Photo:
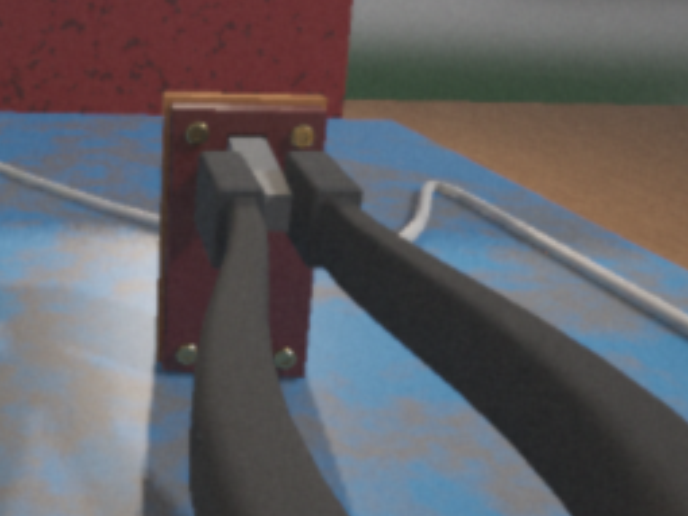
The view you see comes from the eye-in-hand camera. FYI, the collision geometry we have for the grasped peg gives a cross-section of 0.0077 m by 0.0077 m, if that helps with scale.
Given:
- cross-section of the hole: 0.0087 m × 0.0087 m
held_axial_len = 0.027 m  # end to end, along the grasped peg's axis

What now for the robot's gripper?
Swing the grasped peg's back end 10° toward the top of the picture, pivoting on its tip. Then push it straight in.
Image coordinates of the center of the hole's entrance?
[245, 153]
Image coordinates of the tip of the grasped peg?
[245, 154]
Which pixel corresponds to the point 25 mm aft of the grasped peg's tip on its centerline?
[266, 207]
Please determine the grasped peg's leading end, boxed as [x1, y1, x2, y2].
[226, 137, 264, 170]
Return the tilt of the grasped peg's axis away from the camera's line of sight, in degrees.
25°
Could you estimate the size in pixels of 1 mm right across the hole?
4.6
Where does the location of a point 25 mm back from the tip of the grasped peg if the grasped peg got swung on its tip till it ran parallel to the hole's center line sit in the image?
[266, 185]
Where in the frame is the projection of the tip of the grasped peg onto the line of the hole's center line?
[246, 154]
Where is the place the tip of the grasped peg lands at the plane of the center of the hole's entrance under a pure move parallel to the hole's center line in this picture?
[244, 153]
